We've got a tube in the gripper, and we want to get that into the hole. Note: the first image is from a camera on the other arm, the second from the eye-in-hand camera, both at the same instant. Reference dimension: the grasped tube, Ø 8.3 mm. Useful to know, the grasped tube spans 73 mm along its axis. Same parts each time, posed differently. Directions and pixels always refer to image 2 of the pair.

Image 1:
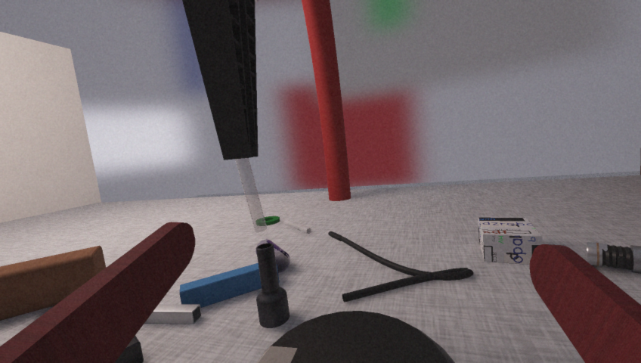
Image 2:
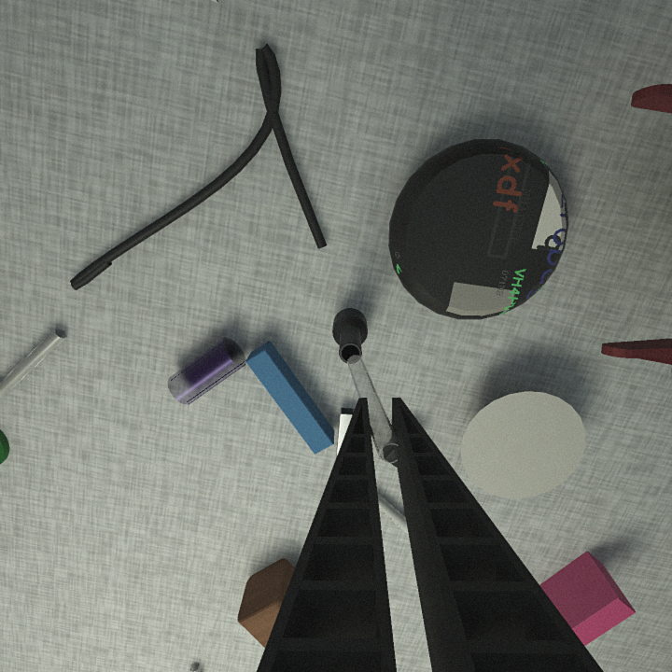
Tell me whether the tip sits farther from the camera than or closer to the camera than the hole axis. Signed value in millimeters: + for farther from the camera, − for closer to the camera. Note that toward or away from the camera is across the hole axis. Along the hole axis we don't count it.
0
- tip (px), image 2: (355, 362)

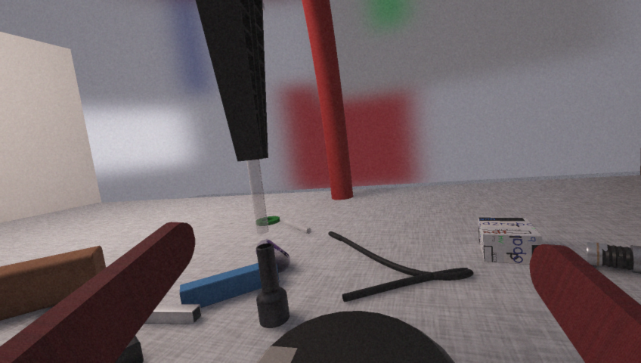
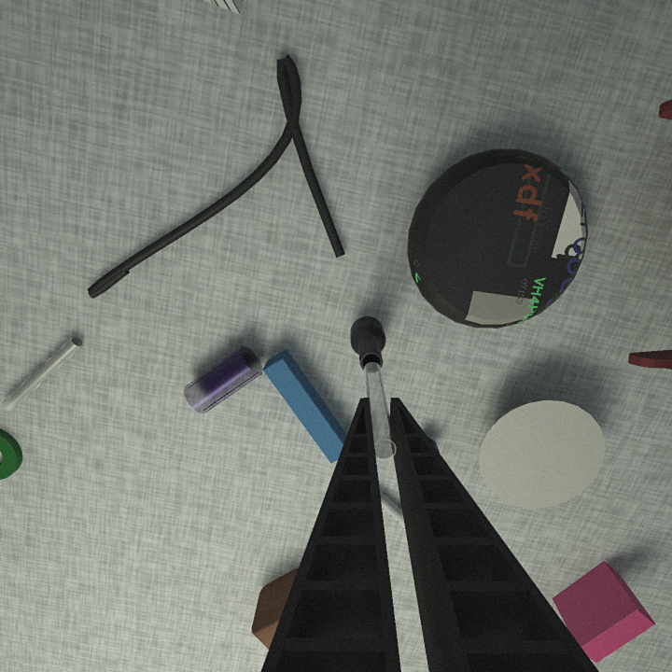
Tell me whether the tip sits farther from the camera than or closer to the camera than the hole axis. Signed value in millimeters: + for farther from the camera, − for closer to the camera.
0
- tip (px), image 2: (372, 369)

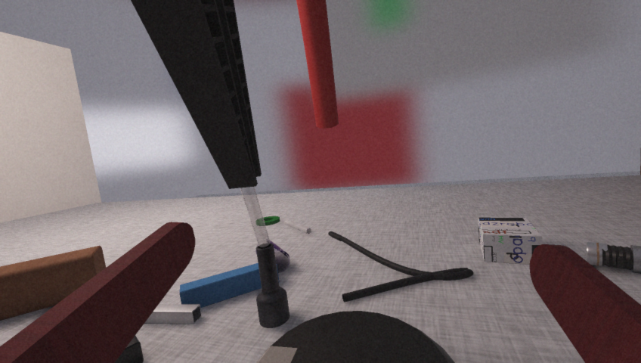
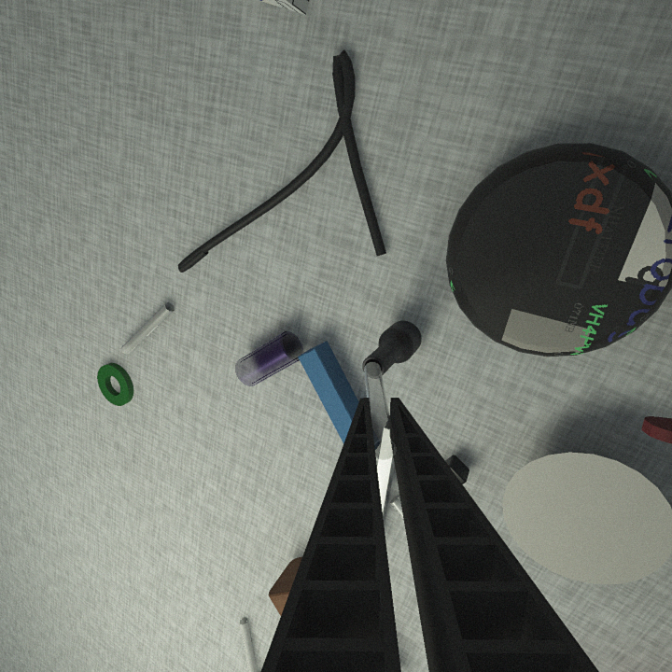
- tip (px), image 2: (372, 369)

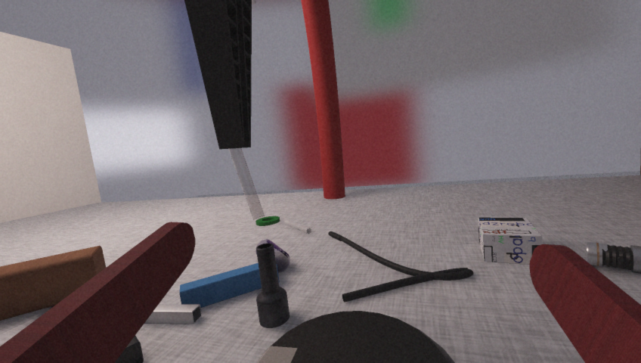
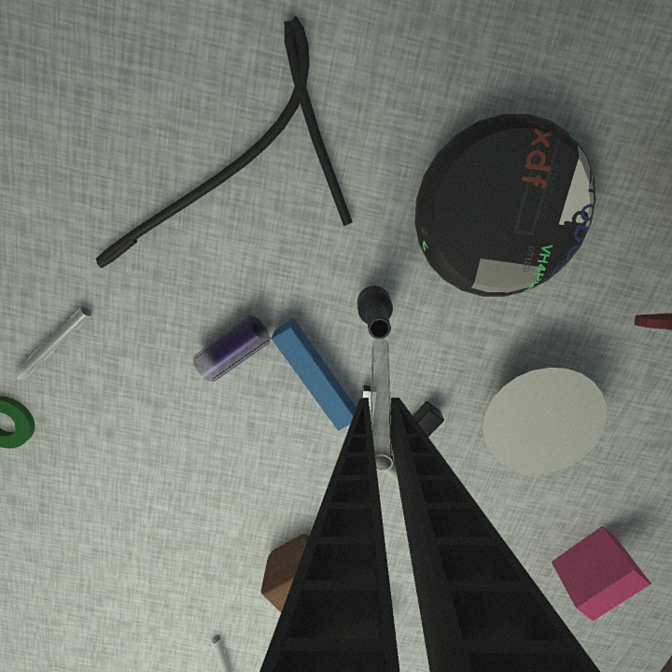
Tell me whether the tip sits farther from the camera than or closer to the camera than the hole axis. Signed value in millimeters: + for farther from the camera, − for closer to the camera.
2
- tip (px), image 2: (380, 345)

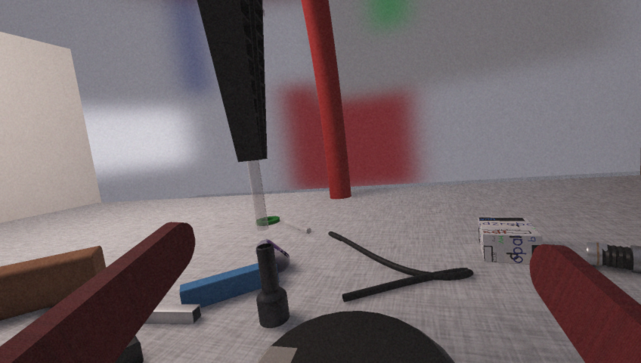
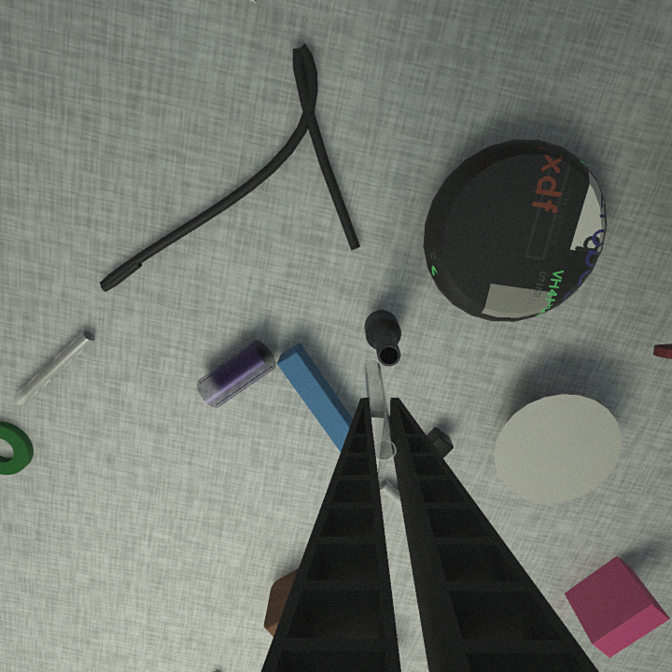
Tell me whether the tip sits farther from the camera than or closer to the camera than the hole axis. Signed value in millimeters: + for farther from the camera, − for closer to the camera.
1
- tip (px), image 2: (372, 367)

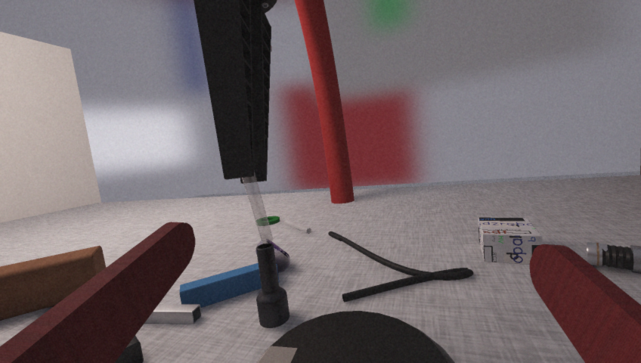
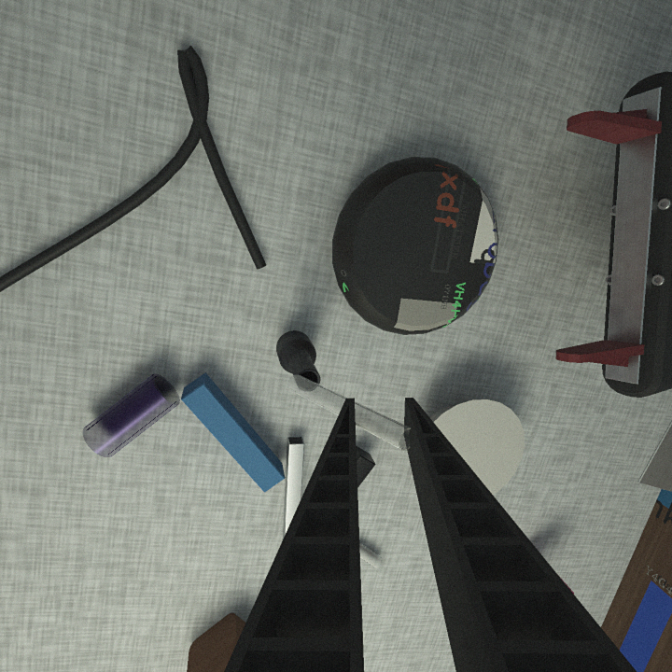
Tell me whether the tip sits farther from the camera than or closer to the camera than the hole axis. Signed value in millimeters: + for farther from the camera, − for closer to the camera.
-2
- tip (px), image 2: (295, 382)
